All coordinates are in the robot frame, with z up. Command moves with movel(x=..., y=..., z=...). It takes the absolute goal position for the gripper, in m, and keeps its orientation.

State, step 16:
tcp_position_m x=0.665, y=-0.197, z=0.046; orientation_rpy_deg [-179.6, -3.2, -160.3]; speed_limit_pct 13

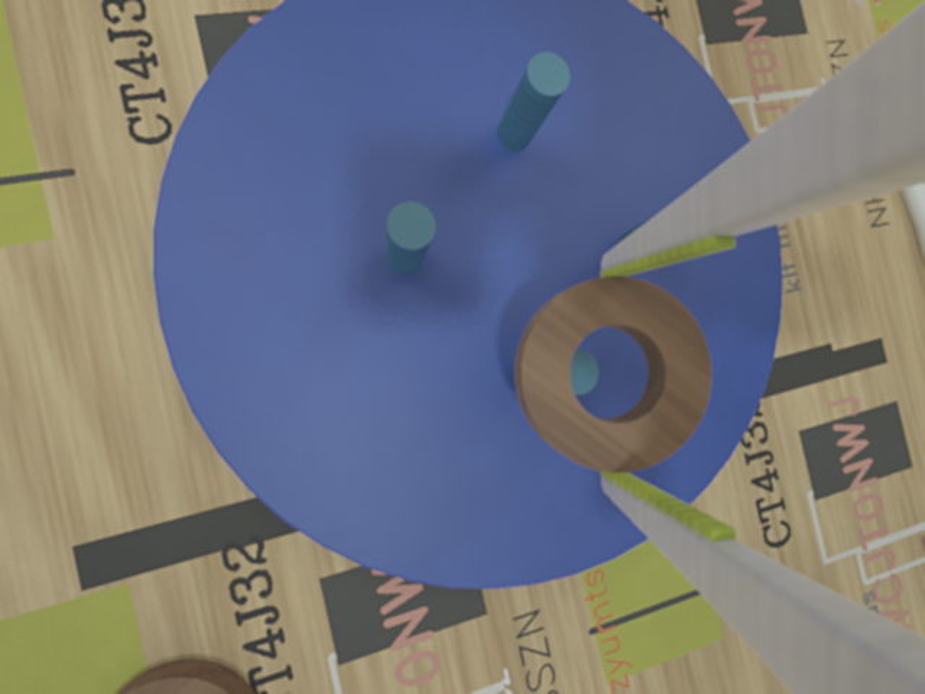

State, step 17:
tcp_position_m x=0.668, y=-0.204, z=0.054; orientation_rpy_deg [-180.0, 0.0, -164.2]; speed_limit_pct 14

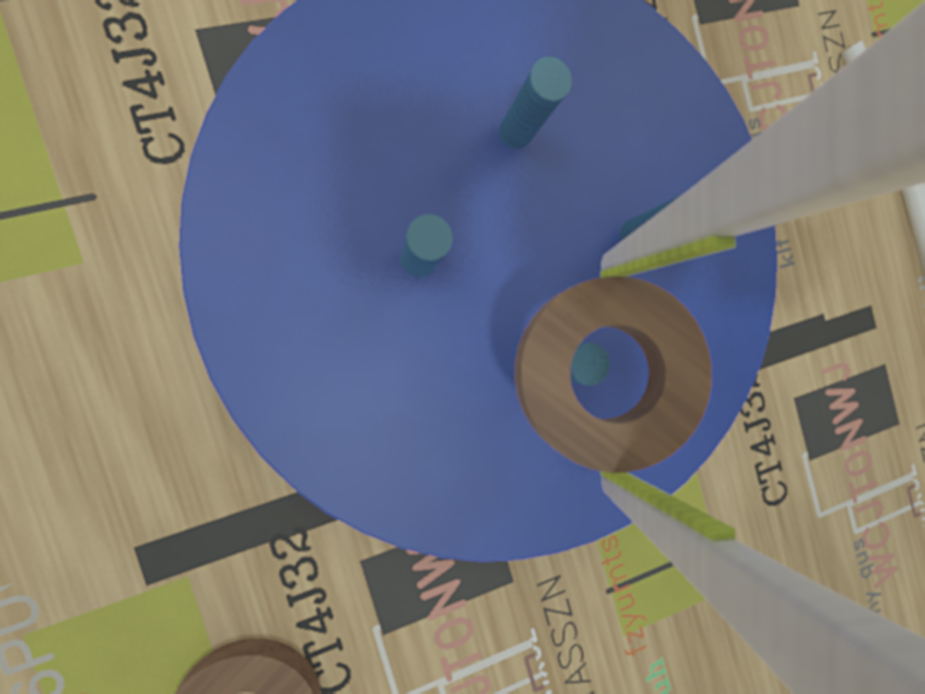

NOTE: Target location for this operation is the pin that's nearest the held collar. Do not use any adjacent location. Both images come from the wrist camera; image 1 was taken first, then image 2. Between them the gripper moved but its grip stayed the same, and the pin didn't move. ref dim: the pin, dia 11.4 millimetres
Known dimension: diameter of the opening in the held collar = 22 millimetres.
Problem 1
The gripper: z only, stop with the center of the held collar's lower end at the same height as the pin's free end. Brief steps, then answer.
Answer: Now at x=0.668, y=-0.204, z=0.054
Move by x=0.000, y=0.000, z=-0.012
x: 0.668 + 0.000 = 0.668
y: -0.204 + 0.000 = -0.204
z: 0.054 - 0.012 = 0.042
So: movel(x=0.668, y=-0.204, z=0.042)
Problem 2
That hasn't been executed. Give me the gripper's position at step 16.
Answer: x=0.665, y=-0.197, z=0.046
